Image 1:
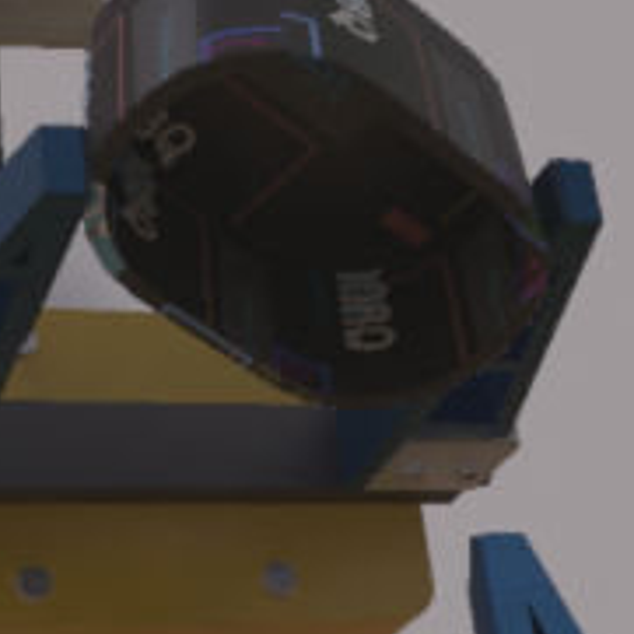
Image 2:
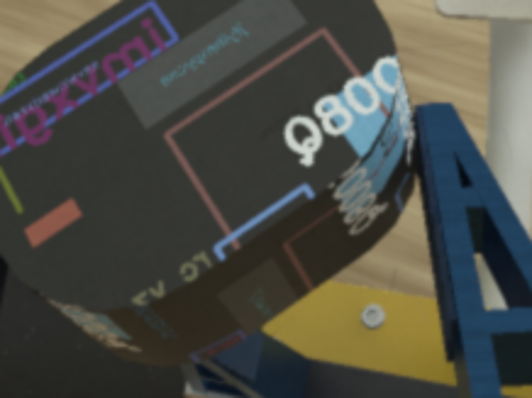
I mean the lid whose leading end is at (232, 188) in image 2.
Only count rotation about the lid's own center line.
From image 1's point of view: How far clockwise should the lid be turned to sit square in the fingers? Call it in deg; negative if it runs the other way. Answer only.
-30
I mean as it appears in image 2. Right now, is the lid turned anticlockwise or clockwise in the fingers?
anticlockwise
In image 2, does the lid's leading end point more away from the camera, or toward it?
away
